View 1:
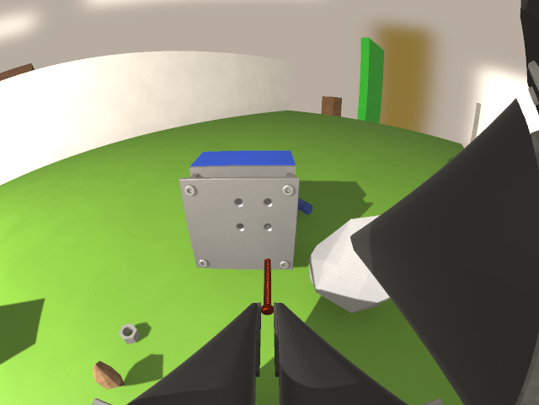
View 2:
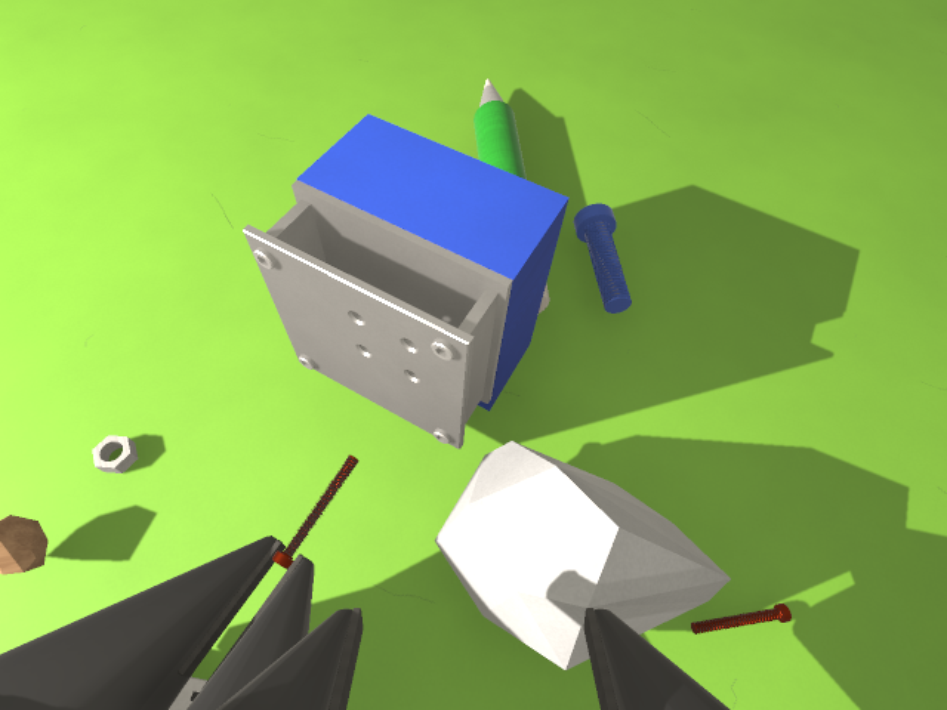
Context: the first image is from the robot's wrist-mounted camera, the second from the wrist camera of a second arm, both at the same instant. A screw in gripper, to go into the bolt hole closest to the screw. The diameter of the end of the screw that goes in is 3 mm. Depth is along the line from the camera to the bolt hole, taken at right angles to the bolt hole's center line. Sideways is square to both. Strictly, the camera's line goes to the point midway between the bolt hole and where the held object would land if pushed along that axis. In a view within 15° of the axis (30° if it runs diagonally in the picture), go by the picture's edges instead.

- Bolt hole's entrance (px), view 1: (268, 227)
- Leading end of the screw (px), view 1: (267, 260)
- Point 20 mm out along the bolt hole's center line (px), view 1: (268, 251)
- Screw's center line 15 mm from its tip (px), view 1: (267, 287)
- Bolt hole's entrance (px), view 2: (411, 376)
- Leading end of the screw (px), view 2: (354, 457)
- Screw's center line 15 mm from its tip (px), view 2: (314, 515)
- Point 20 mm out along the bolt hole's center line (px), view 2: (365, 440)
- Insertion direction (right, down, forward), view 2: [0.49, -0.73, 0.47]
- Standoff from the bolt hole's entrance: 25 mm
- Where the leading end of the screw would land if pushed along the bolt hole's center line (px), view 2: (411, 378)
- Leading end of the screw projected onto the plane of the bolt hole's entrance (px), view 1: (267, 229)
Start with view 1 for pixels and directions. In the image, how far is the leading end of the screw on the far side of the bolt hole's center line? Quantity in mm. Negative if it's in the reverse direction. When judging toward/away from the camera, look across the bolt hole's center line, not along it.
1
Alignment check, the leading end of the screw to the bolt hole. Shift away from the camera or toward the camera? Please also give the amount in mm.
1 mm toward
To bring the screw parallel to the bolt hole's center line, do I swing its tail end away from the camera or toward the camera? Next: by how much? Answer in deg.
4 degrees toward
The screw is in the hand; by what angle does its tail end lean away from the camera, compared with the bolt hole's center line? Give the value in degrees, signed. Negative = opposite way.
4
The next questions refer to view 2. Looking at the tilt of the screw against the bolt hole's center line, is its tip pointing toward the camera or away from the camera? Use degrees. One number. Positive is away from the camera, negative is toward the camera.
-4
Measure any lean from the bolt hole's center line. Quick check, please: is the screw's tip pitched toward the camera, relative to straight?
Yes
